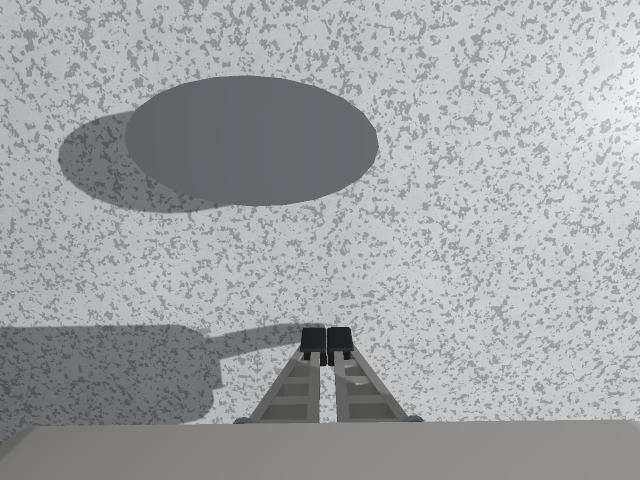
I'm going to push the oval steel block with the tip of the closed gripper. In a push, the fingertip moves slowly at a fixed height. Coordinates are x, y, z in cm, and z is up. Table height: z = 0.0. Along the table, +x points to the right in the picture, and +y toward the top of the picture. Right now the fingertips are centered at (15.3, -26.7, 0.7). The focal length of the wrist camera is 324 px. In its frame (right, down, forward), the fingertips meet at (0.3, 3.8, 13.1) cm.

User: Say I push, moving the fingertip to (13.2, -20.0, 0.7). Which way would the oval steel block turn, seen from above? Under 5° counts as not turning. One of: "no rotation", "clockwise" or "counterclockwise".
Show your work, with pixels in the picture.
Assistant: The push goes from (326, 335) to (267, 164).
In the picture, it goes mostly up.
The center of mass is at (259, 145). Projected to the push's height, it's at (263, 146).
The push's line passes through the center of mass.
Pushing up, through the center of mass, slides it with almost no turn.
Answer: no rotation

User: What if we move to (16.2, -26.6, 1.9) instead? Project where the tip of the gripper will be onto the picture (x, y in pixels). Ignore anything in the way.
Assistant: (351, 351)

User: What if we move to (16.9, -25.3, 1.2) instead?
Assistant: (369, 310)

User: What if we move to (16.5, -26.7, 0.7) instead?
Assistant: (355, 335)

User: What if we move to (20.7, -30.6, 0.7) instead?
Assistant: (451, 416)
